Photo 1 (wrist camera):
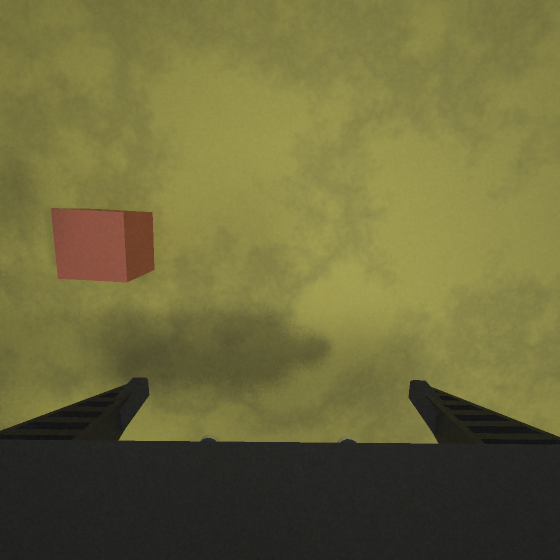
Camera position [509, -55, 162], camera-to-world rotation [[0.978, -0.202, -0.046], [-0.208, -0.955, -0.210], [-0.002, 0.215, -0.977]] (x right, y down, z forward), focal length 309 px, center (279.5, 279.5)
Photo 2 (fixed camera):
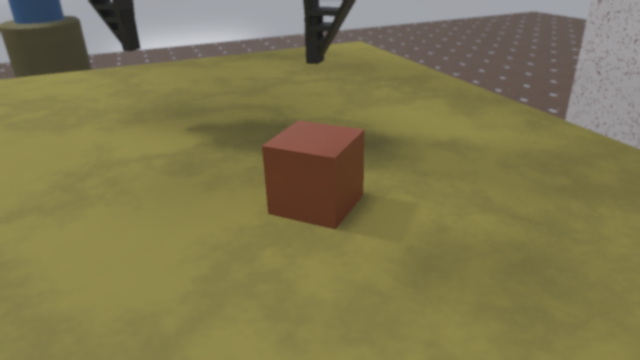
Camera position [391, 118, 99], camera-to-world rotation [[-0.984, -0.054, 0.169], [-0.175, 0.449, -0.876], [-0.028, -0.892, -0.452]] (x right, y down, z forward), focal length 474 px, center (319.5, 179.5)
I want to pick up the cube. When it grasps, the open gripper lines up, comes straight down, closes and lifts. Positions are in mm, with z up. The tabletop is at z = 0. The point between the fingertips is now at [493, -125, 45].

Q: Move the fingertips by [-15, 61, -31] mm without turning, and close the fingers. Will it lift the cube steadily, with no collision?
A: No.
